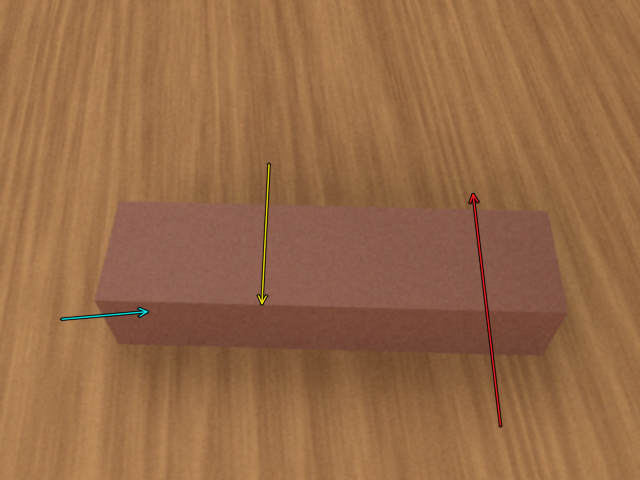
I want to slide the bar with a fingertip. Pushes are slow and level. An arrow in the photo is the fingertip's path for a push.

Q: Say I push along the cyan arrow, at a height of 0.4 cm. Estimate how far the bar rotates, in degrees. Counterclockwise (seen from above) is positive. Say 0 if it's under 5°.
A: 0

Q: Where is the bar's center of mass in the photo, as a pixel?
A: (330, 278)
